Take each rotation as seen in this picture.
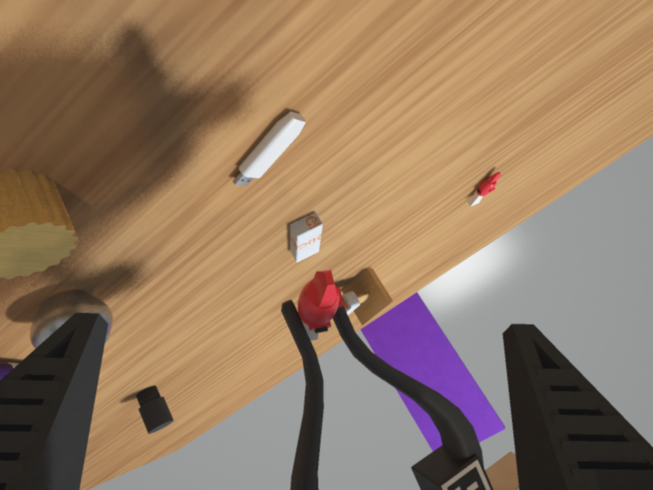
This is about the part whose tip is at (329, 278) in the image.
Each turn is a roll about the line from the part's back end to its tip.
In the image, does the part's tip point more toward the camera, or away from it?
Toward
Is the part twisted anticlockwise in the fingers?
No
